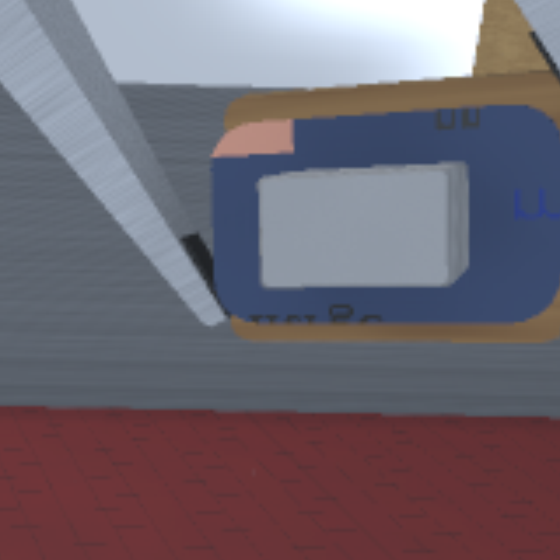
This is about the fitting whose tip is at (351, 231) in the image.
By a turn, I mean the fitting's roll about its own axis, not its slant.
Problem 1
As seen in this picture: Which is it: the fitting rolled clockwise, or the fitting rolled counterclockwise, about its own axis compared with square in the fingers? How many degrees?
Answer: Clockwise, 29°
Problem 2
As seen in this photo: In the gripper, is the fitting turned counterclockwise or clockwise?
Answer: Clockwise
